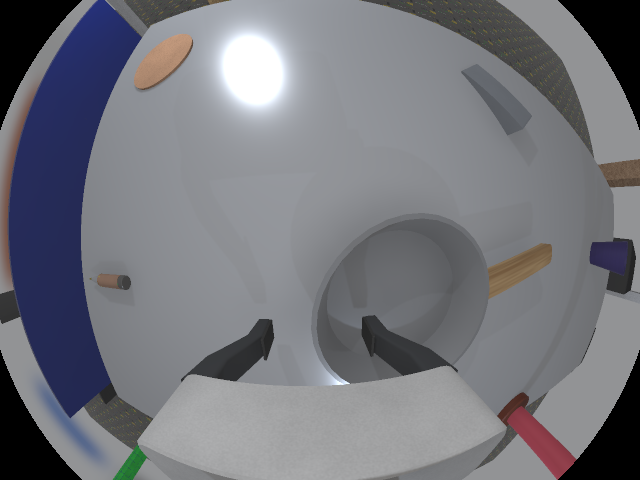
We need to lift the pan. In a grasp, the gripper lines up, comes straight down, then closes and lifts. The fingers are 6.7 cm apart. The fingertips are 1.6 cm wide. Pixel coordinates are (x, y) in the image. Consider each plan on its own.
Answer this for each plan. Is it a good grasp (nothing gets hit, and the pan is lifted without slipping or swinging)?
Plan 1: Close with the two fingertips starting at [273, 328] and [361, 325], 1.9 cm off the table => No
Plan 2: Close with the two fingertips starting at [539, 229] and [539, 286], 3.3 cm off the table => No
